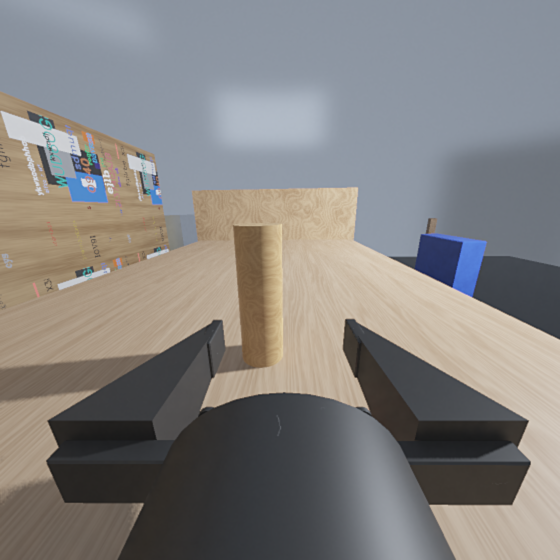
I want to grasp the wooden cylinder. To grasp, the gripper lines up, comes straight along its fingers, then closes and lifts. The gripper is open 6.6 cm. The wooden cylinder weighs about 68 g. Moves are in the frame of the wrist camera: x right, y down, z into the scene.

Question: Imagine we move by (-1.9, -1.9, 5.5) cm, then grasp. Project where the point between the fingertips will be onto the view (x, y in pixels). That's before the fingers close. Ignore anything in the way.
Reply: (259, 294)

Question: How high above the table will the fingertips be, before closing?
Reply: 5.8 cm

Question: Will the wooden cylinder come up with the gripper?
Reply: Yes
